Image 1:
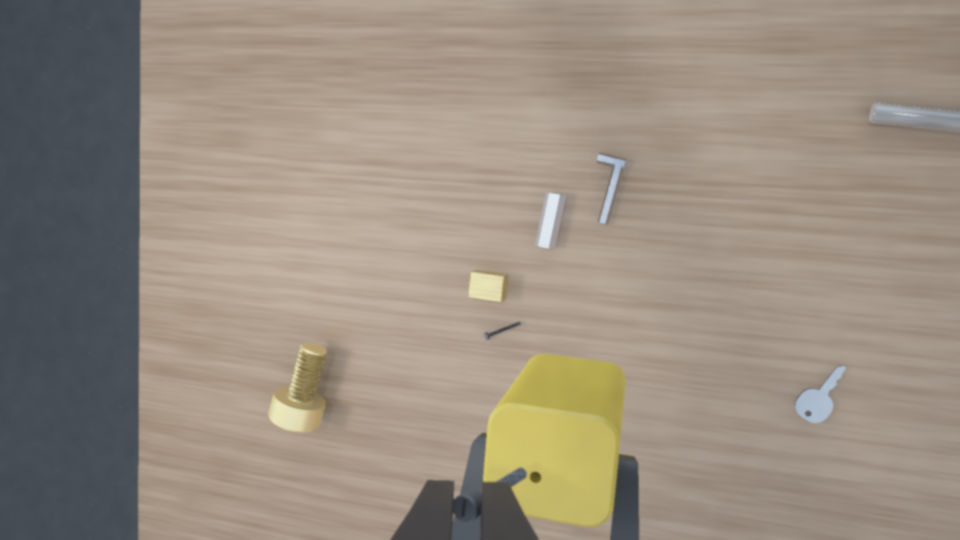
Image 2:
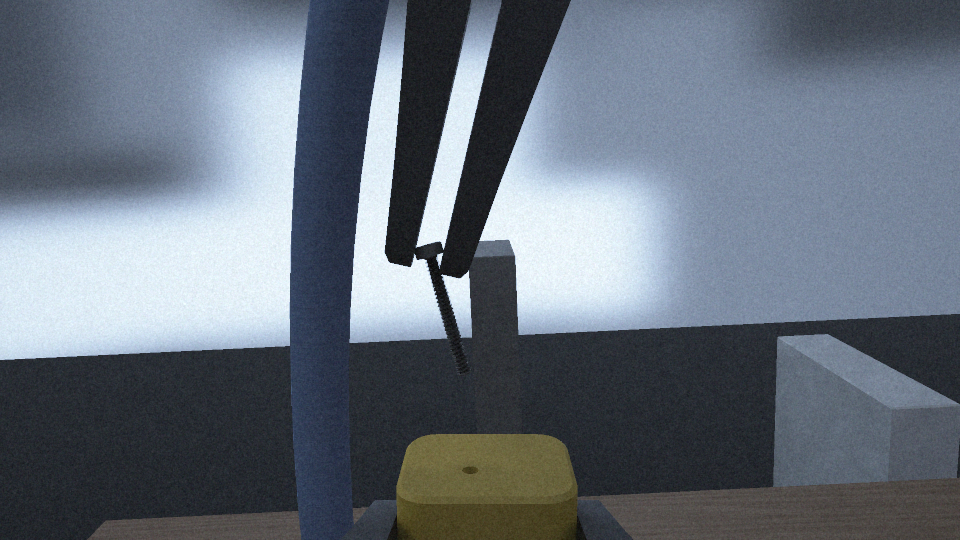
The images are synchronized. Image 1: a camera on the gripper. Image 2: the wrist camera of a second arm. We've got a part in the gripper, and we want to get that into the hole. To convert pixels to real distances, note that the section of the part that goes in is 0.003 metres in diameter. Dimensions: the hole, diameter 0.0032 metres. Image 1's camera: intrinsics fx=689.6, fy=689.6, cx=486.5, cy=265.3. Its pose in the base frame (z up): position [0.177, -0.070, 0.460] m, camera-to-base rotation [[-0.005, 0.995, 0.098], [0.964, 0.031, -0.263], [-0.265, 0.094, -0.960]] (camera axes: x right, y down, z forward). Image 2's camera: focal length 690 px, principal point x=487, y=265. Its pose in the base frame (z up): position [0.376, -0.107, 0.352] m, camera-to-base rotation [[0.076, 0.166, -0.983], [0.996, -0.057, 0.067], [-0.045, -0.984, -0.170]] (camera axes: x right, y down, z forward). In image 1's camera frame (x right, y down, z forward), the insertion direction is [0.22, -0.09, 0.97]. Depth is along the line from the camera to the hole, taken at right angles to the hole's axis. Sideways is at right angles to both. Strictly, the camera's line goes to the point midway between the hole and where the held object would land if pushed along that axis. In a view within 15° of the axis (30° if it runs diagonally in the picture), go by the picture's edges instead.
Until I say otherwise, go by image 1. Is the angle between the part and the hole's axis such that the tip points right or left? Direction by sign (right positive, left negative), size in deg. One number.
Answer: 16.1
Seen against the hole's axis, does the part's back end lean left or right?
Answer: Left
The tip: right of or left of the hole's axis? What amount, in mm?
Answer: Left, 3.5 mm
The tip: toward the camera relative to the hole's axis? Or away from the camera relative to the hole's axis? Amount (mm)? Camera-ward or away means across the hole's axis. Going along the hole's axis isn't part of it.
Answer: Toward, 7.1 mm
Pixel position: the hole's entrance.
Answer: x=535, y=477
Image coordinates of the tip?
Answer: x=521, y=473
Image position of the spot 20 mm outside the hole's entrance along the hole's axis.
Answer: x=522, y=510
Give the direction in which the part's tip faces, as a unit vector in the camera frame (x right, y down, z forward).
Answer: [0.47, 0.00, 0.88]
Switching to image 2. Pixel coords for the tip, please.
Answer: x=464, y=373
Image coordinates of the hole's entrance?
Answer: x=470, y=470
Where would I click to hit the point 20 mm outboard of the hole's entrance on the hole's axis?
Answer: x=469, y=372
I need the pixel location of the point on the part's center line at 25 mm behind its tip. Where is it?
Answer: x=430, y=255
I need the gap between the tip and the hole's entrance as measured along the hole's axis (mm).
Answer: 17.2 mm
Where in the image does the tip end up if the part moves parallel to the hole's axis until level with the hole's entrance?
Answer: x=465, y=453
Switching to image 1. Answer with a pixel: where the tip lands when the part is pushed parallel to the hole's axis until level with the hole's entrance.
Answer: x=533, y=447
